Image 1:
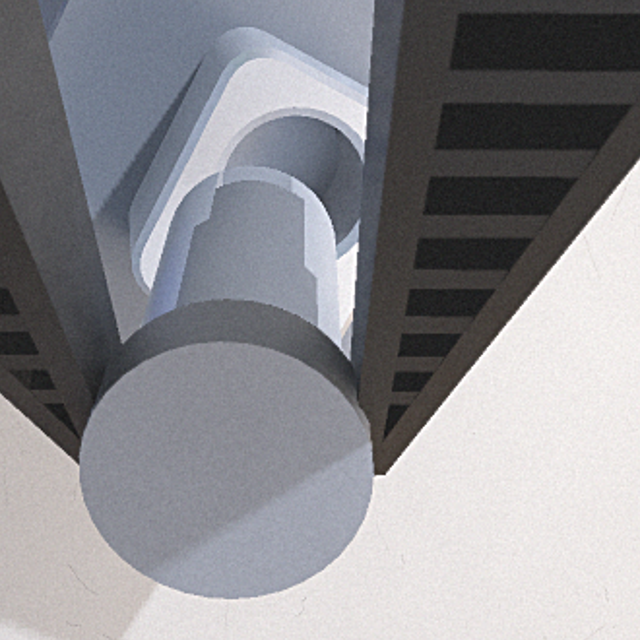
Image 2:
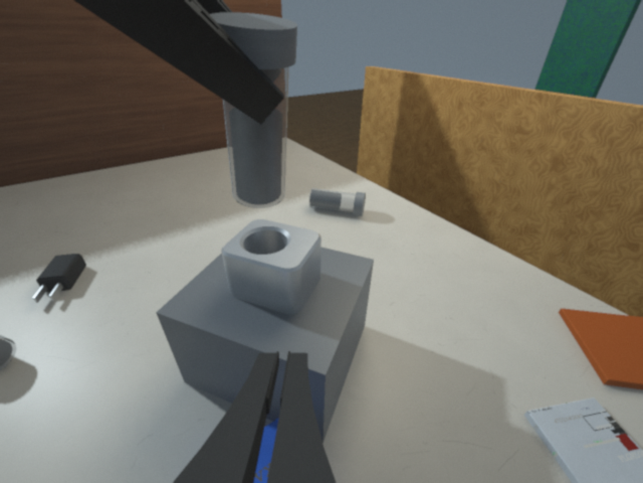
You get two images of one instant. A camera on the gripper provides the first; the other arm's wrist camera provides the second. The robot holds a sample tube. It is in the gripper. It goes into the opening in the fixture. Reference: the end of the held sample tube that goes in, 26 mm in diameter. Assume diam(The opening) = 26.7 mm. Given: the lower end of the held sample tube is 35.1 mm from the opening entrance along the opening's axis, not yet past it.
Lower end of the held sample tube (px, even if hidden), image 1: (251, 245)
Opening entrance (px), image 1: (295, 191)
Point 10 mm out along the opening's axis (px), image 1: (303, 204)
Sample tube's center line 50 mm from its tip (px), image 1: (236, 385)
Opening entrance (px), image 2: (265, 239)
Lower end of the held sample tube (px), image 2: (259, 194)
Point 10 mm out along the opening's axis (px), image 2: (263, 225)
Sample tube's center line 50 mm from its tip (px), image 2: (255, 88)
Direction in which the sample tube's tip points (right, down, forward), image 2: [-0.10, 0.74, 0.67]
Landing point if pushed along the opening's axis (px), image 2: (265, 250)
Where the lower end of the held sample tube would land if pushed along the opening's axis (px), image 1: (231, 194)
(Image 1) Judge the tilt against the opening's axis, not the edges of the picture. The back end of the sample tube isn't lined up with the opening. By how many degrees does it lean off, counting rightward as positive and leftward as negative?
-8°
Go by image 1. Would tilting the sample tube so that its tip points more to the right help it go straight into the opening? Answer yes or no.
no
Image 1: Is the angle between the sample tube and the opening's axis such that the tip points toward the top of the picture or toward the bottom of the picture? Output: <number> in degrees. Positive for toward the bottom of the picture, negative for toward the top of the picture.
-4
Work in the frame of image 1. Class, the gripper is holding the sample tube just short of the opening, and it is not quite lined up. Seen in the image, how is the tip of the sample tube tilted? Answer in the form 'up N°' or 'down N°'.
up 4°
